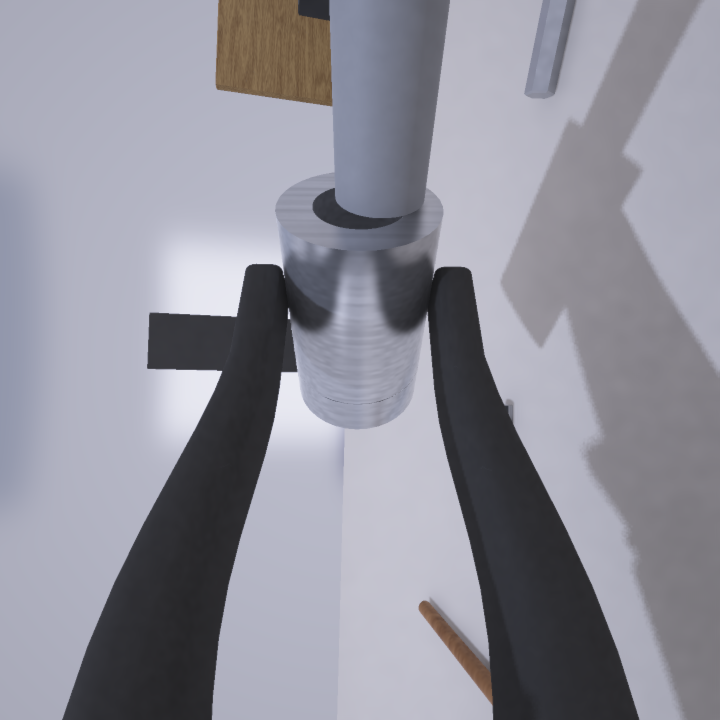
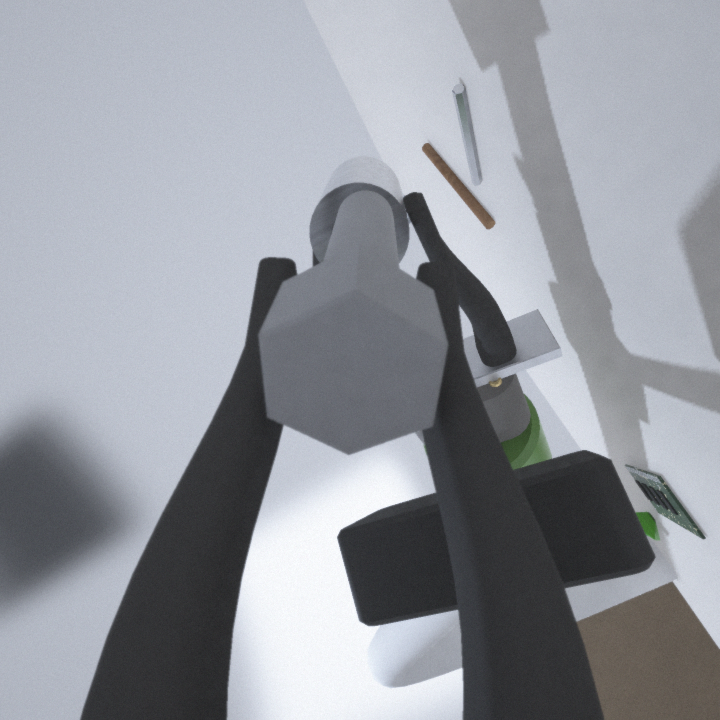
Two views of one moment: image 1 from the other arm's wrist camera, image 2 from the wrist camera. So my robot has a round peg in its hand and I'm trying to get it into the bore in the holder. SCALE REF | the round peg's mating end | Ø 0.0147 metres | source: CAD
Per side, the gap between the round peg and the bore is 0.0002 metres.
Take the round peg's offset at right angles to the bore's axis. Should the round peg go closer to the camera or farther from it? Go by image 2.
Farther

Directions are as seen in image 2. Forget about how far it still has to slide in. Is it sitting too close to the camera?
Yes

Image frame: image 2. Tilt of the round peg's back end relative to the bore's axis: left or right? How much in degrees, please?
0°

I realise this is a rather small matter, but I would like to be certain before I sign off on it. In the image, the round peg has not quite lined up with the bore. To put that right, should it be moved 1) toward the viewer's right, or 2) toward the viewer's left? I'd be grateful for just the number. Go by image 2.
2

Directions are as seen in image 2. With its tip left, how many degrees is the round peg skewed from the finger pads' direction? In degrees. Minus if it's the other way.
-2

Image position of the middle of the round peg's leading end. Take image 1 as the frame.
(379, 196)

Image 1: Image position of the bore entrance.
(359, 205)

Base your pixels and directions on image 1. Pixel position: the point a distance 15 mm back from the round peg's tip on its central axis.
(384, 91)

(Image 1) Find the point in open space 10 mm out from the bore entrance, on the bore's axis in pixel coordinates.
(360, 138)

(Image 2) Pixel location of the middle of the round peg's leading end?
(365, 220)

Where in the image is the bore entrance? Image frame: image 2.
(359, 235)

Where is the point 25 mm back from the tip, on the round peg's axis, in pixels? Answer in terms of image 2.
(362, 252)

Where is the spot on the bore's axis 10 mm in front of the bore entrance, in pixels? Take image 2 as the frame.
(357, 248)

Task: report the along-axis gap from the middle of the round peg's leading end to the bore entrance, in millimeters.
0.2

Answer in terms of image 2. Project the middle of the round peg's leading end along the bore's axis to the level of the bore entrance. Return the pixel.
(365, 220)

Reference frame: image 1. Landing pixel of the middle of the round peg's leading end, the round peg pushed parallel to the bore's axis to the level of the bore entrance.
(379, 197)
